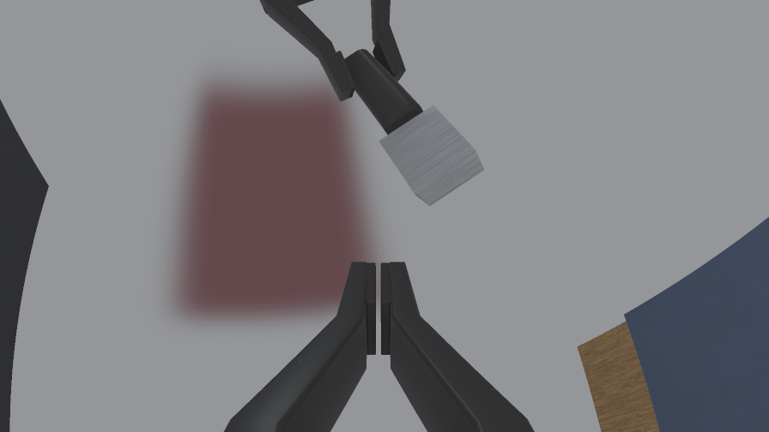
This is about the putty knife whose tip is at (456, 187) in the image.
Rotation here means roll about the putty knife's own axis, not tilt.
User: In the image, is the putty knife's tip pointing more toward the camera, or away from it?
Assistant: Toward
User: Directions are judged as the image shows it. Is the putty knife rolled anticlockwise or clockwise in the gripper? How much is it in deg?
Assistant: Anticlockwise, 17 degrees
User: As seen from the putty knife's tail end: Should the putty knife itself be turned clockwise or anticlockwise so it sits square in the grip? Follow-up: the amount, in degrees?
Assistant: Anticlockwise, 17 degrees
